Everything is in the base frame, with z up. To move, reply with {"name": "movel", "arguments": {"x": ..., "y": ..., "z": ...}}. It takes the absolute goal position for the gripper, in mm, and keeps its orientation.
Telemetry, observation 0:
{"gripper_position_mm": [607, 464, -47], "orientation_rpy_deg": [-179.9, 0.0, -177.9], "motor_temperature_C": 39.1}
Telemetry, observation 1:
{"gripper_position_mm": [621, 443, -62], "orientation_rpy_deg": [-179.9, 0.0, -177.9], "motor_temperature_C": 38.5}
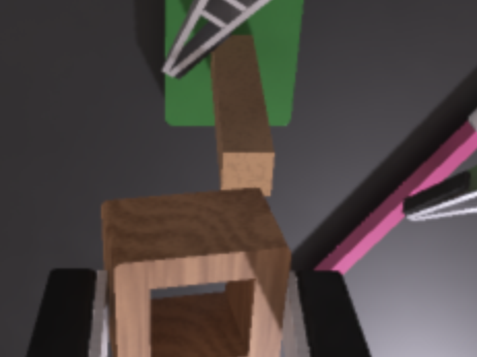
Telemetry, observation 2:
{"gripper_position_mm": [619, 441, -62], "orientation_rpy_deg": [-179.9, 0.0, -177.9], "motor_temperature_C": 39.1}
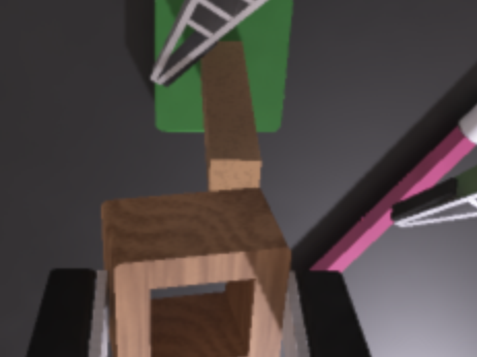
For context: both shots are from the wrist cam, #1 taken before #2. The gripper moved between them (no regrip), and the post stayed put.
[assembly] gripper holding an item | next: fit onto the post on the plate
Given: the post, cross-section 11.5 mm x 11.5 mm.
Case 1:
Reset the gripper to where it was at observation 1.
{"name": "movel", "arguments": {"x": 621, "y": 443, "z": -62}}
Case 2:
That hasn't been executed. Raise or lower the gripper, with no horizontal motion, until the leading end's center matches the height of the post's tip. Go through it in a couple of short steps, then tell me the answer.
Now at [619, 441, -62]
Move by [0, 0, -47]
x: 619 + 0 = 619
y: 441 + 0 = 441
z: -62 - 47 = -109
=> {"name": "movel", "arguments": {"x": 619, "y": 441, "z": -109}}
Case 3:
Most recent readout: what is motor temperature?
39.1 C
